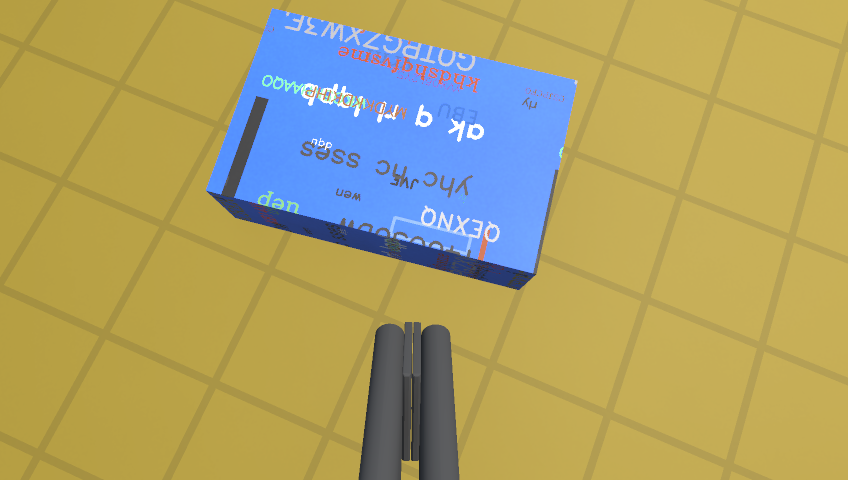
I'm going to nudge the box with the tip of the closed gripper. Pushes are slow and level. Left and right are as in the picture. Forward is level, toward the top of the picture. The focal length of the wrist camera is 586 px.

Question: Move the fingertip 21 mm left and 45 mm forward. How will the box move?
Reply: It slides, and turns clockwise by about 25° (seen from above).
